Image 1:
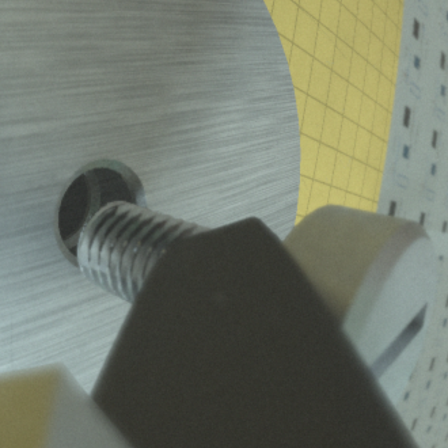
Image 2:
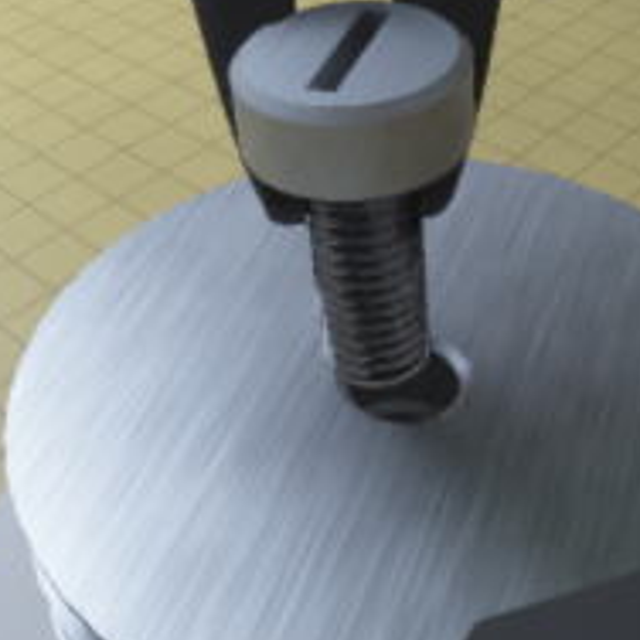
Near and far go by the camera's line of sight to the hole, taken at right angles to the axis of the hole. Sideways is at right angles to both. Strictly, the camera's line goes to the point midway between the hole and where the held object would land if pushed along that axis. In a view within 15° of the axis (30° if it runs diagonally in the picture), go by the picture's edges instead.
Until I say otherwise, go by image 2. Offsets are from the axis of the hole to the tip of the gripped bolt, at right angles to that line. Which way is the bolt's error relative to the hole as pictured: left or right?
Left

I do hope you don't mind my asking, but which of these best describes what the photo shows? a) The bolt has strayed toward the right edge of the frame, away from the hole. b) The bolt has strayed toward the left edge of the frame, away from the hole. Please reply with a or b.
b

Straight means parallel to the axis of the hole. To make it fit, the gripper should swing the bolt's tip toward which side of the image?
Left

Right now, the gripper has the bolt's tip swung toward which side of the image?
Right

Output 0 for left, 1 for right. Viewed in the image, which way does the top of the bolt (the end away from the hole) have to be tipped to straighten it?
1

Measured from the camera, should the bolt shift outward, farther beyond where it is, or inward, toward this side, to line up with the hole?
Inward

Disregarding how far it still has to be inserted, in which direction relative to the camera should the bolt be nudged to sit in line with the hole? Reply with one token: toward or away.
toward
